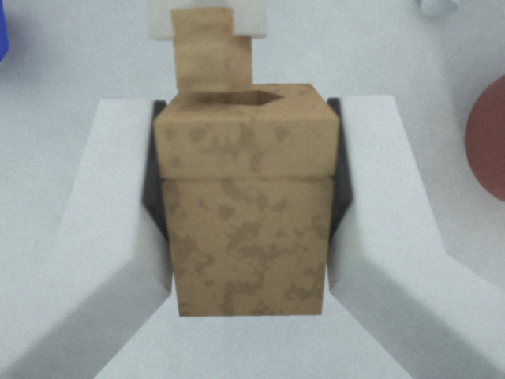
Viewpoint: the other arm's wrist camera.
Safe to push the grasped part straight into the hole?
Not yet. Swing the grasped part's tail end 9° closer to the camera, pivoting on its tip. Twist it 3° clockwise, as seen from its tail end. Shift the grasped part 4.9 mm right and 2.0 mm farther from the camera. Then guide it straight in.

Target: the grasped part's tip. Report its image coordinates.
(212, 90)

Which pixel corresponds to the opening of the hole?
(246, 97)

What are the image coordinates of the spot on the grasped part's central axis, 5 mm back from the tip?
(210, 52)

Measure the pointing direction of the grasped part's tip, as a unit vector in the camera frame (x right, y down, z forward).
[0.03, 0.96, 0.29]

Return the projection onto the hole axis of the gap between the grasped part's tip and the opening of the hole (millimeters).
1.5 mm

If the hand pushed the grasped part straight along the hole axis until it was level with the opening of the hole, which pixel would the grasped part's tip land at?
(213, 101)
